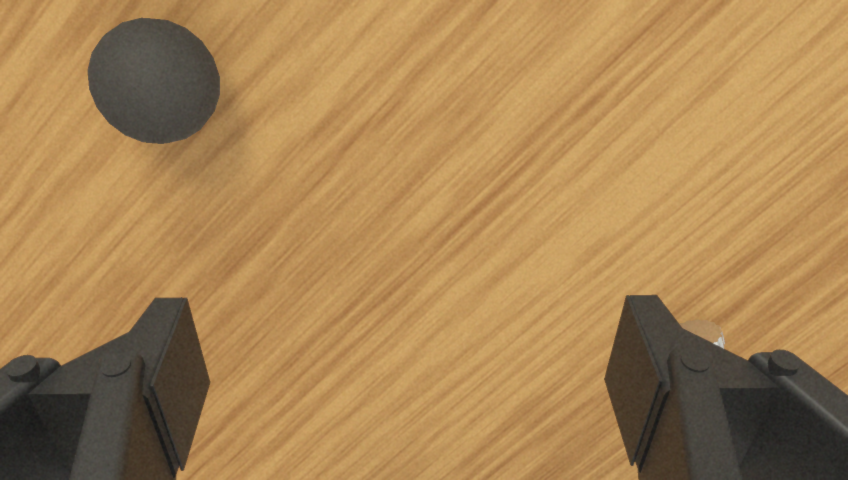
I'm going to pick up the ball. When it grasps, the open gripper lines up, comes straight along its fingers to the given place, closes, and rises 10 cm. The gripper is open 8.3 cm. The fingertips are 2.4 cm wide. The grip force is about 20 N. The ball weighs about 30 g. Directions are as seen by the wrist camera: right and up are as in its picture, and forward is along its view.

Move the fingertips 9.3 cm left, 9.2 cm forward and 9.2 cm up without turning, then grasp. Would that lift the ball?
No.

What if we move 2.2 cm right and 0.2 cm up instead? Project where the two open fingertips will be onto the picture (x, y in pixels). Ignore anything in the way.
(308, 329) and (721, 326)

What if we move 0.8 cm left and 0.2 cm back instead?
(154, 343) and (576, 340)
